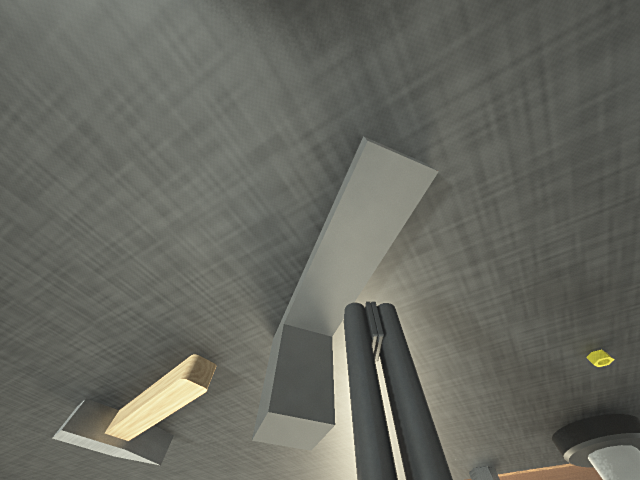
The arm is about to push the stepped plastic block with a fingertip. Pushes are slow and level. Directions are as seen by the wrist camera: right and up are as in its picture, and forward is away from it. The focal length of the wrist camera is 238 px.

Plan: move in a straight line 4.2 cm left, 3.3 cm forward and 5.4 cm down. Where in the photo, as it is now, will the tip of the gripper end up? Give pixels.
[291, 383]

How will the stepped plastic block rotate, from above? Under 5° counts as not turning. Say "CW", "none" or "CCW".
none
